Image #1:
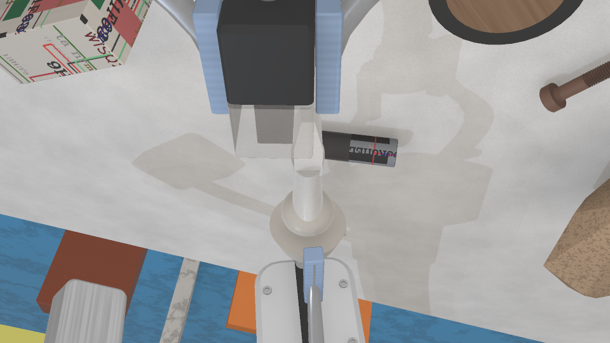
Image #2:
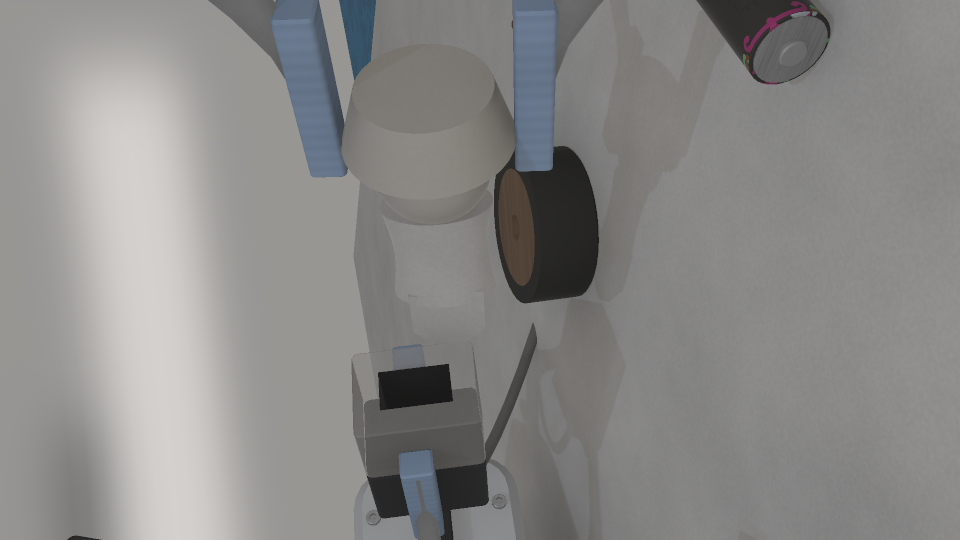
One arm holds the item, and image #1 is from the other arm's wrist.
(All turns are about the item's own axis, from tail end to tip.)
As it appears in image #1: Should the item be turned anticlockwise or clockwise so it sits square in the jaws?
anticlockwise
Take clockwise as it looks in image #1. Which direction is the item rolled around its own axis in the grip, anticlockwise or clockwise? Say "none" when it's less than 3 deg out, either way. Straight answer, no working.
clockwise
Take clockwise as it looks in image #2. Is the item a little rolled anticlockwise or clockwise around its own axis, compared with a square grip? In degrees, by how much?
4 deg anticlockwise
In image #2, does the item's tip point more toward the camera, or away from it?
away
